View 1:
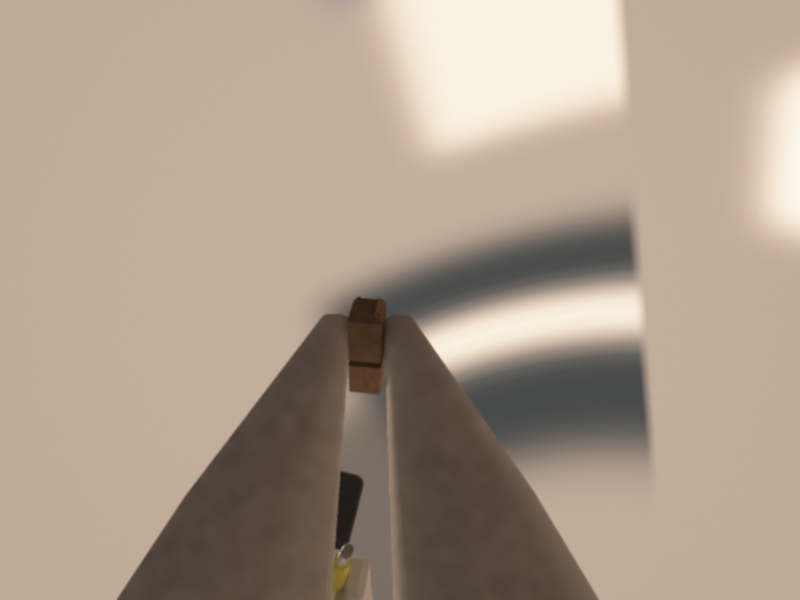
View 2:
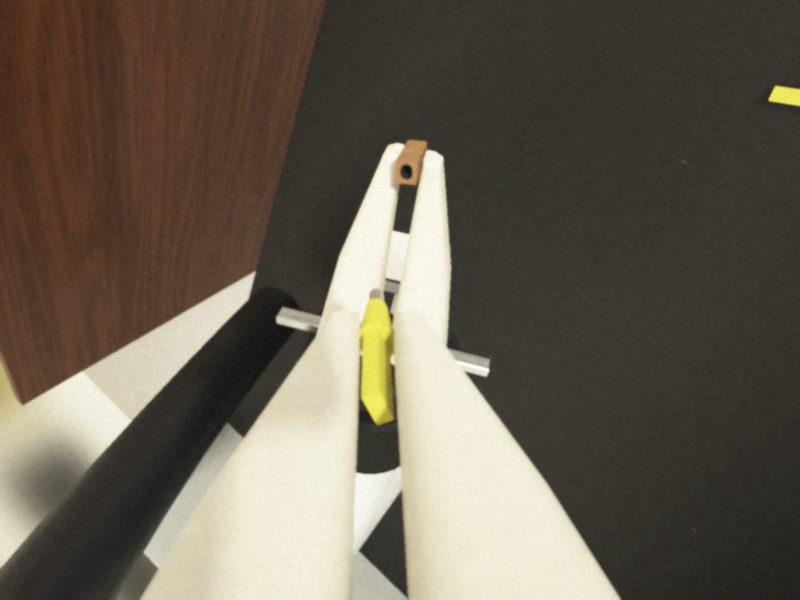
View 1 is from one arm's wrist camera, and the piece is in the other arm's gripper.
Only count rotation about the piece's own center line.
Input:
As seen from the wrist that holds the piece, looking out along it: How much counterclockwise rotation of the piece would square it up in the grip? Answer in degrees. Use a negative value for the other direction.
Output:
-22
